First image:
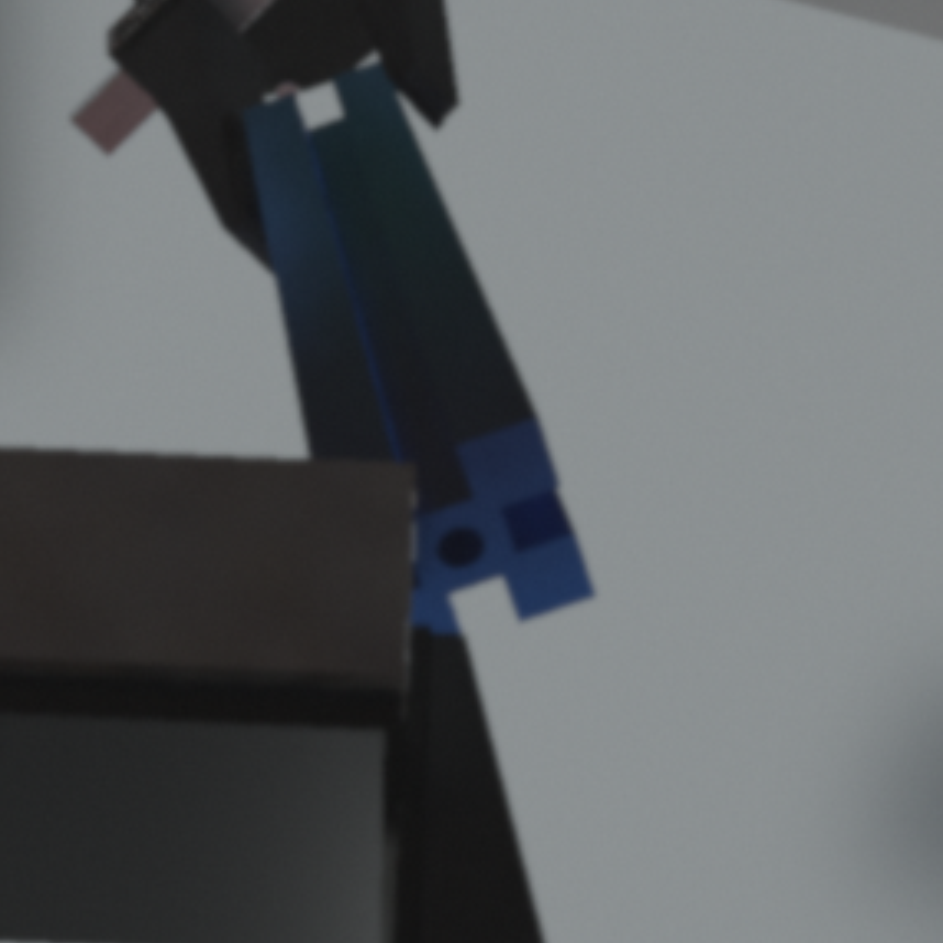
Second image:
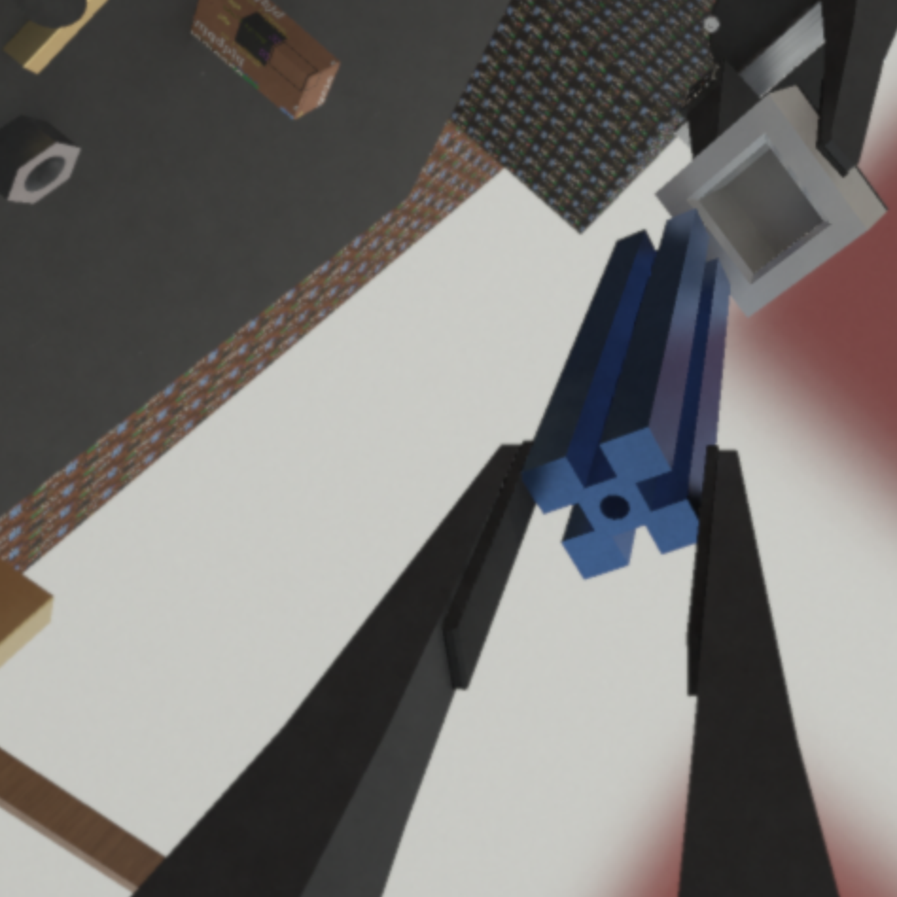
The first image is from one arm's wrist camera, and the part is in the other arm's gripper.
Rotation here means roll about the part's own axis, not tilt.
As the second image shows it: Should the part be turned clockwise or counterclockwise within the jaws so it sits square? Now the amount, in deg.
24° clockwise
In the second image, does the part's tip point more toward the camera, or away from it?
Away
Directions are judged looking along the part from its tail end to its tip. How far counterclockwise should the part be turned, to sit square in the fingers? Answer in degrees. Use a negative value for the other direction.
-24
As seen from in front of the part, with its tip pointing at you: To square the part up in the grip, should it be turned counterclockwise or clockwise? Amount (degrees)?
24° counterclockwise
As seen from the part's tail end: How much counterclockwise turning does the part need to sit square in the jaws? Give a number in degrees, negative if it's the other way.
-24
